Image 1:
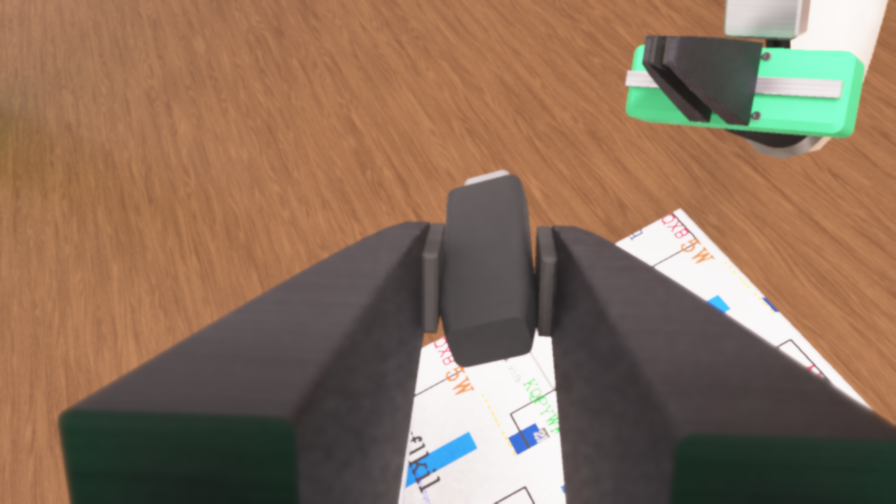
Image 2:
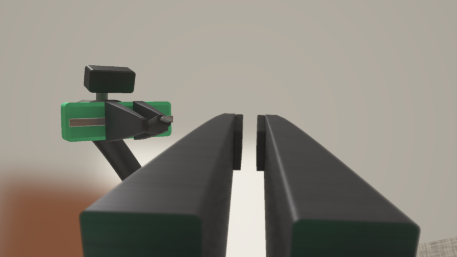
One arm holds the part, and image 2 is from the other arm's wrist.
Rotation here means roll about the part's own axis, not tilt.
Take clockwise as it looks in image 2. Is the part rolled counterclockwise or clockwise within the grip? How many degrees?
clockwise, 17°
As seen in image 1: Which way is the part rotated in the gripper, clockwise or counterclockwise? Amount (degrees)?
counterclockwise, 17°
